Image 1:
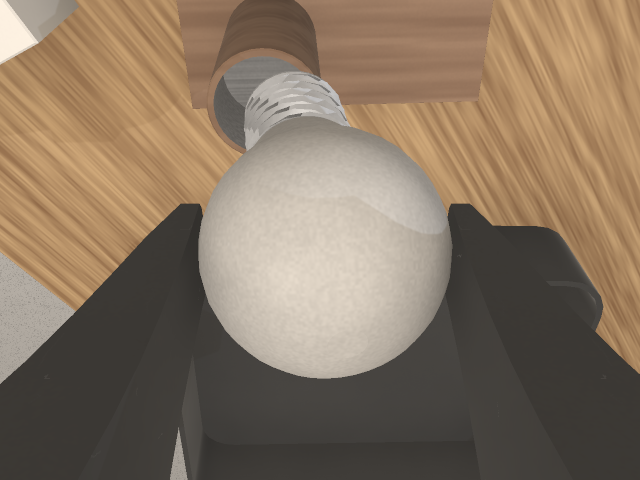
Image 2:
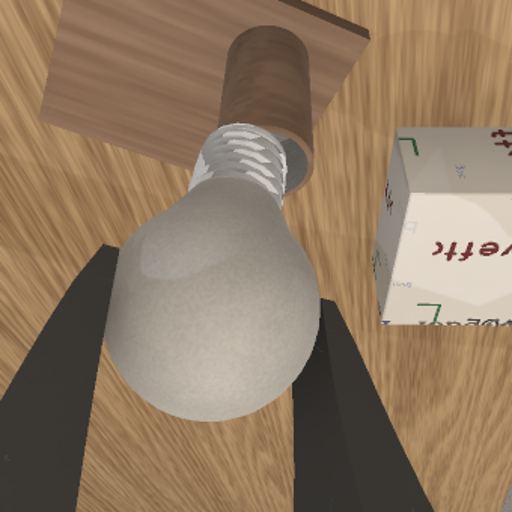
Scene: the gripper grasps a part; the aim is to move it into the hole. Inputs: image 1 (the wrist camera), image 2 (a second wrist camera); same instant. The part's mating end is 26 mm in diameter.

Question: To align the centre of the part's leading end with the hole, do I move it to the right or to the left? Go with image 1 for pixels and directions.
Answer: Left
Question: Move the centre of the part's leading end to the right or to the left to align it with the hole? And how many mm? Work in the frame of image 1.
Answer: Left, 7 mm
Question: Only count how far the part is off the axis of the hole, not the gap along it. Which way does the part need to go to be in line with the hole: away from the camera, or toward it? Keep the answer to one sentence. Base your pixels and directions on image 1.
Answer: It needs to go toward the camera.
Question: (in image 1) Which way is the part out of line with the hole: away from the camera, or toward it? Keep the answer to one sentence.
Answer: It is out of line away from the camera.
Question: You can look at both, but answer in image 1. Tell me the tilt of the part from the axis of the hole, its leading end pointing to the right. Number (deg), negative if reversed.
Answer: -6
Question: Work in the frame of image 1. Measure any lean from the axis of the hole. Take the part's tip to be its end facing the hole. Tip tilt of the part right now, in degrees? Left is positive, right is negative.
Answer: +6°
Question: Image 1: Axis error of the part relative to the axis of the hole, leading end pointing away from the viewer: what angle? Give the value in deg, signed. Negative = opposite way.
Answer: -3
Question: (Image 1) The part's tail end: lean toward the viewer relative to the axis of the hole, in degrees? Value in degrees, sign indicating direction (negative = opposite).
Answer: -3
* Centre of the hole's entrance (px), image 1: (265, 107)
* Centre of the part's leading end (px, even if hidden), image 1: (292, 115)
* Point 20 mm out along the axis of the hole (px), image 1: (262, 141)
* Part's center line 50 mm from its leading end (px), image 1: (321, 234)
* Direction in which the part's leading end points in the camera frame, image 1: [-0.15, -0.63, 0.76]
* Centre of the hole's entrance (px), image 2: (263, 165)
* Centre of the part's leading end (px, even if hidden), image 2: (244, 157)
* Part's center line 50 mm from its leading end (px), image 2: (216, 287)
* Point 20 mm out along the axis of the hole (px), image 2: (261, 215)
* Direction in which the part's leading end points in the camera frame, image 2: [0.10, -0.62, 0.78]
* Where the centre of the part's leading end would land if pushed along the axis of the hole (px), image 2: (244, 154)
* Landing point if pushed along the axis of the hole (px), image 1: (292, 113)
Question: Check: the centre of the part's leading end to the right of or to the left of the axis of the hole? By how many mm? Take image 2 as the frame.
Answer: Left, 6 mm
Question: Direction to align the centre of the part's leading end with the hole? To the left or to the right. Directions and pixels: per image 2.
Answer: Right
